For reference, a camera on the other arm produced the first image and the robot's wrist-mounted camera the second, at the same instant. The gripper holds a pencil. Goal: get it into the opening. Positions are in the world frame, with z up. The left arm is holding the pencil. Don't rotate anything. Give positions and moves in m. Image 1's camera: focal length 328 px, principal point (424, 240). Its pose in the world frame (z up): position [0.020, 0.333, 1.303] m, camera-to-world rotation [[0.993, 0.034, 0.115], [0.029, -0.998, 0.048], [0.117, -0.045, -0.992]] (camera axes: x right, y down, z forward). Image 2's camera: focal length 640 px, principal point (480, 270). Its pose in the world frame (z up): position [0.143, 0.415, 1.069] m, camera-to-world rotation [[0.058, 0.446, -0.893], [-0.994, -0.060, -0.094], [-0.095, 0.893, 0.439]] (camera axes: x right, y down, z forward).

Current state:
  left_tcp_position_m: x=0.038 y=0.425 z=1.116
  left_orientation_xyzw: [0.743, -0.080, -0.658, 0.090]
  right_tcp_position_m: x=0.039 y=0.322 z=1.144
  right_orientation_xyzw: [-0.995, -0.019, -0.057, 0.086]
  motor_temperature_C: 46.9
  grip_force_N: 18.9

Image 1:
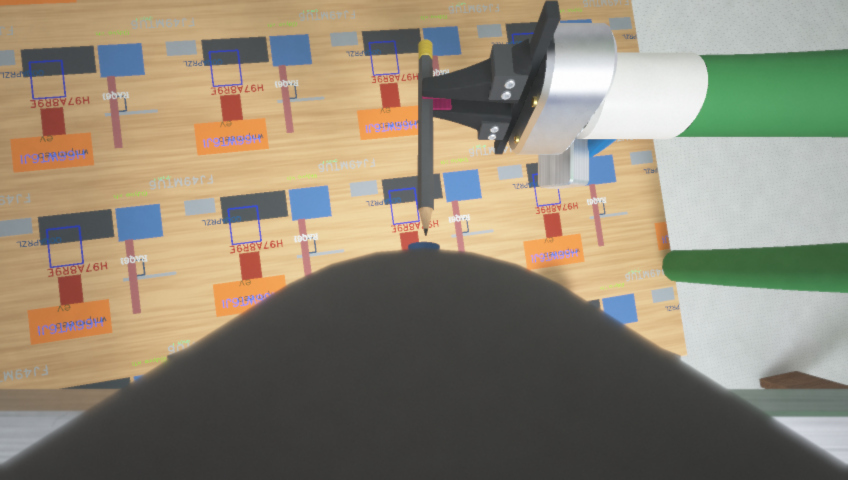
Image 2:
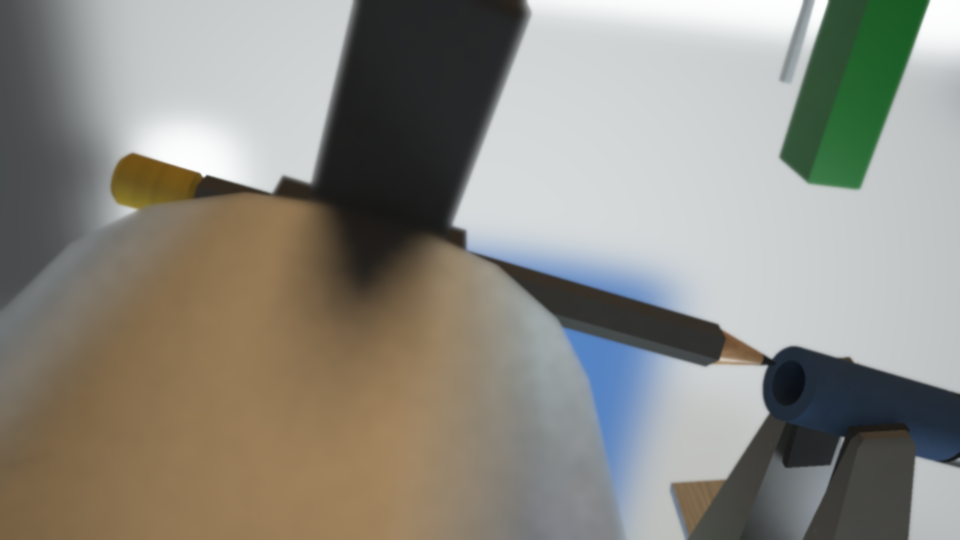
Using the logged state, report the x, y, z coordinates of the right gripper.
x=0.039 y=0.322 z=1.144

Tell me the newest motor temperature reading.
46.9 C
